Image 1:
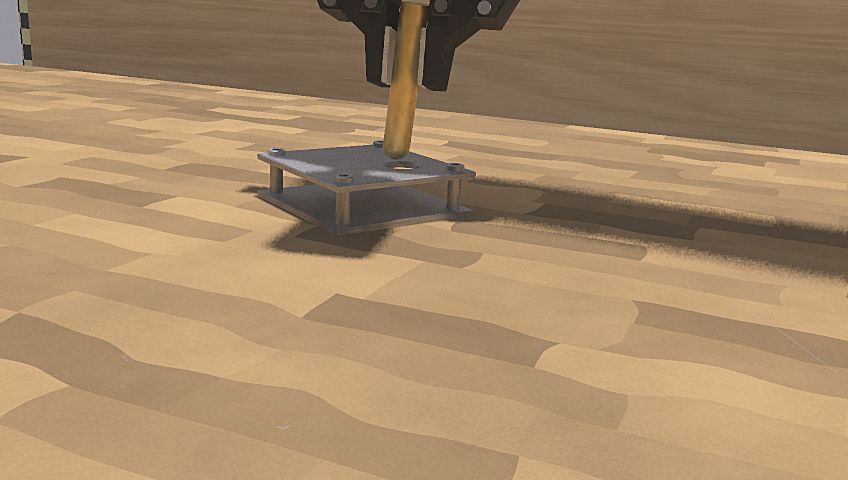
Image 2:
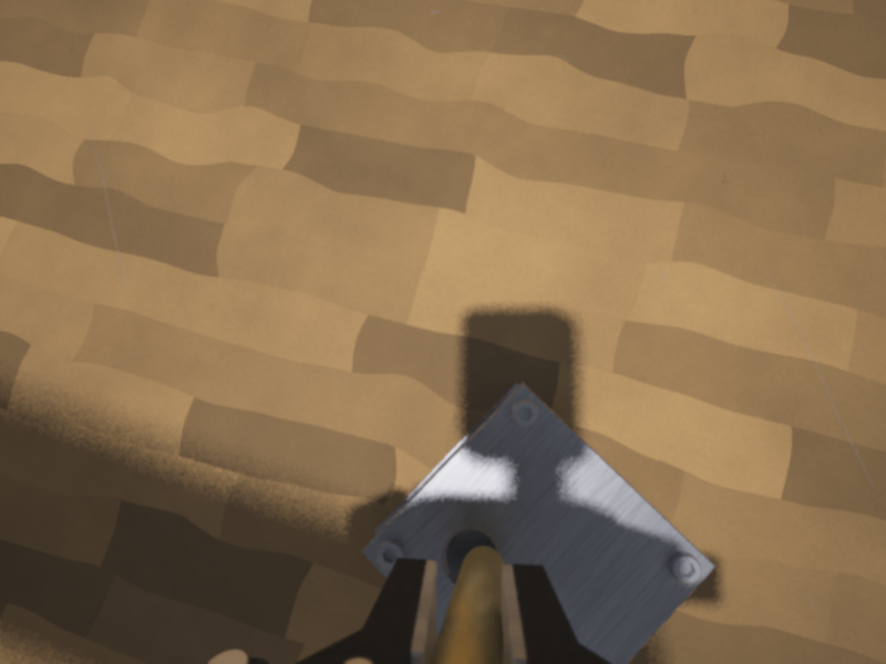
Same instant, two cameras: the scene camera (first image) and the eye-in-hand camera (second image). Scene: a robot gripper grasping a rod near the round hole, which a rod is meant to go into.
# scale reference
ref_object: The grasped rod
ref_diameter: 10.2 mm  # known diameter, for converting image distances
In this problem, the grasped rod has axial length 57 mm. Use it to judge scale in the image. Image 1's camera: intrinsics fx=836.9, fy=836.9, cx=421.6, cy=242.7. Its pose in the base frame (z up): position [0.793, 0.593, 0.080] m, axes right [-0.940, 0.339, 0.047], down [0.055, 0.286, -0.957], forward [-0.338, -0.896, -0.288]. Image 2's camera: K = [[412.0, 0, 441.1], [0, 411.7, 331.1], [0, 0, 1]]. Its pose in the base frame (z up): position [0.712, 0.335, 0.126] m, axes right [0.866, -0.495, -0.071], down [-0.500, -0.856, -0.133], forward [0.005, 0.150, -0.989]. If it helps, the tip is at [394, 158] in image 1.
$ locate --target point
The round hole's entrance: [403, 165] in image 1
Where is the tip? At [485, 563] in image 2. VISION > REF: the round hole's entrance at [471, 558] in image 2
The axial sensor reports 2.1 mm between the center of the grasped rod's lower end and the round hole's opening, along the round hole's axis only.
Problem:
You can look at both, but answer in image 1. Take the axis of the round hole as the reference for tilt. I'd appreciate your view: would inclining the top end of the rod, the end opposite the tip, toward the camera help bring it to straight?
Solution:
No
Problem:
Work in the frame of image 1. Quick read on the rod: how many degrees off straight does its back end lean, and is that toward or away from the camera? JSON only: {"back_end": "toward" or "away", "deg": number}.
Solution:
{"back_end": "toward", "deg": 4}
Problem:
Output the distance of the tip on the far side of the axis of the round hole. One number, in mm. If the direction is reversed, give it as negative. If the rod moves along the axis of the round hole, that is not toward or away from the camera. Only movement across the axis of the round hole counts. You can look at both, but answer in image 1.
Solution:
0.9
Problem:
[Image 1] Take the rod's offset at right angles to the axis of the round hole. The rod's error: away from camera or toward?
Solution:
Away from the camera.
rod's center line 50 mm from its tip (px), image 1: [412, 23]
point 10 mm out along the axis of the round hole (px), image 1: [404, 138]
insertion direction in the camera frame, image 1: [-0.05, 0.96, 0.29]
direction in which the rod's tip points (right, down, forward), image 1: [-0.14, 0.93, 0.35]
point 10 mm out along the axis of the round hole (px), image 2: [471, 576]
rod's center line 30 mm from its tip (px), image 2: [473, 628]
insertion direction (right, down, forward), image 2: [0.07, 0.13, 0.99]
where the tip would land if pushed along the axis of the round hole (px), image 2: [485, 559]
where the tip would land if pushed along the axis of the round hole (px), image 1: [394, 164]
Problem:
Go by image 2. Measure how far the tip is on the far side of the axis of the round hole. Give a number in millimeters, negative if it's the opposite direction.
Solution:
0.3
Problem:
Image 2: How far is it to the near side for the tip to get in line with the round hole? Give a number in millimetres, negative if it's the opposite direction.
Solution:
0.3
